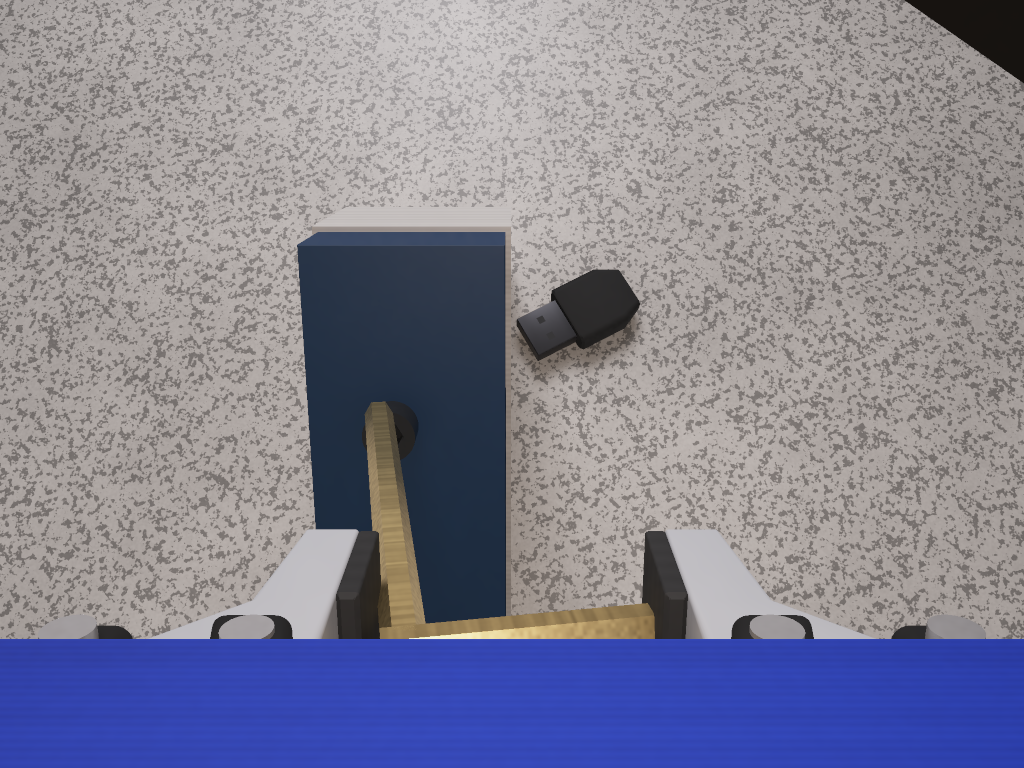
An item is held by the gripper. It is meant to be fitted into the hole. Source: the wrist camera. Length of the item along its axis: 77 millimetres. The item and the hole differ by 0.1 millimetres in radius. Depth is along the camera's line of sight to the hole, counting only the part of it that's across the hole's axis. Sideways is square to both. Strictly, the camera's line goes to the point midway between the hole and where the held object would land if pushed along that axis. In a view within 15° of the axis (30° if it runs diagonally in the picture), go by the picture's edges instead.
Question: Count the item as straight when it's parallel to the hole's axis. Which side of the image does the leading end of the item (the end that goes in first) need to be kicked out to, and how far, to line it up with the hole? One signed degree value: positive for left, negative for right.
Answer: -10°
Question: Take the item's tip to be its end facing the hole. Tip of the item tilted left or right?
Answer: Left
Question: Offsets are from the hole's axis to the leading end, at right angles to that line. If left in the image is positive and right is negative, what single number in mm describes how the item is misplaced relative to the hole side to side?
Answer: +3.3 mm
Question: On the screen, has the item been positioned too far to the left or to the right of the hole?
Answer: It has been positioned too far to the left.
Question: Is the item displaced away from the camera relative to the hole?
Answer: No
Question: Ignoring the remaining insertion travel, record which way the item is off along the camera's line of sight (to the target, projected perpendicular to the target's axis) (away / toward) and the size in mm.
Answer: Toward, 6.8 mm
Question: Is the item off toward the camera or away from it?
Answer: toward
